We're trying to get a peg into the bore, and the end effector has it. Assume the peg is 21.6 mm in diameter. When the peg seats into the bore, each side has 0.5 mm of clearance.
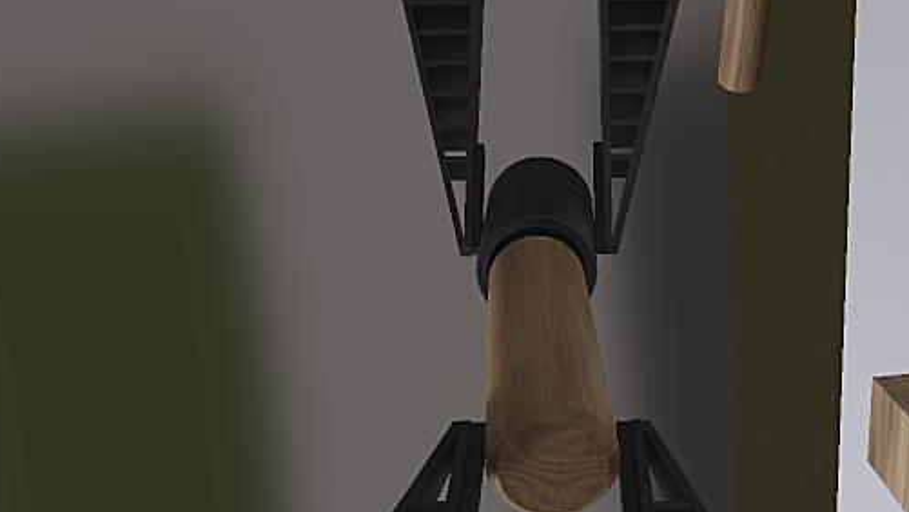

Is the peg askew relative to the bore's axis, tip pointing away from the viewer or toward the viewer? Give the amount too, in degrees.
Away, 2.5°

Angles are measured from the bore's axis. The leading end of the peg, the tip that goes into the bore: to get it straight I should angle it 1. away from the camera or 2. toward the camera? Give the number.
2

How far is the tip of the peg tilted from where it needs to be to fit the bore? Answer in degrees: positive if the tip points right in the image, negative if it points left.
-3.2°

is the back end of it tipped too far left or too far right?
right
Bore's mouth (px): (536, 273)
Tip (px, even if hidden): (536, 278)
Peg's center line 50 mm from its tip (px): (545, 386)
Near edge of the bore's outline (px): (538, 227)
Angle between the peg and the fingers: 4.0°
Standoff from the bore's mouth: 2.3 mm
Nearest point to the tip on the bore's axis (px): (536, 278)
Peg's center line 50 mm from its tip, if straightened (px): (530, 395)
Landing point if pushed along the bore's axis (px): (536, 273)
